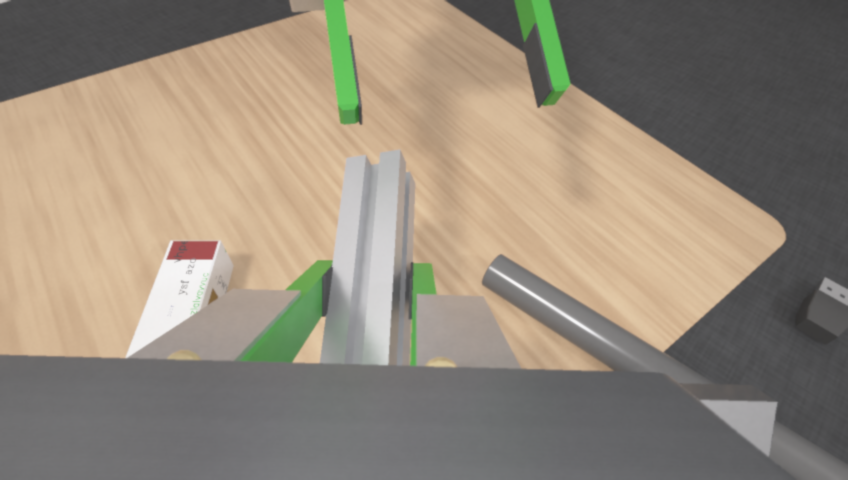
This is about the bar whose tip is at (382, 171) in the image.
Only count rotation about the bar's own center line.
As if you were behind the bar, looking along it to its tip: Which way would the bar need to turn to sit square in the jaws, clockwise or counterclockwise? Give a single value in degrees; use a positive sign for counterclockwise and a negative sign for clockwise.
-16
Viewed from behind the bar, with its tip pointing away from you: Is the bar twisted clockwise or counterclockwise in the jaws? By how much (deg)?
Counterclockwise, 16 degrees
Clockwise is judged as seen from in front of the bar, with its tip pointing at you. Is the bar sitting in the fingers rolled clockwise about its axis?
Yes
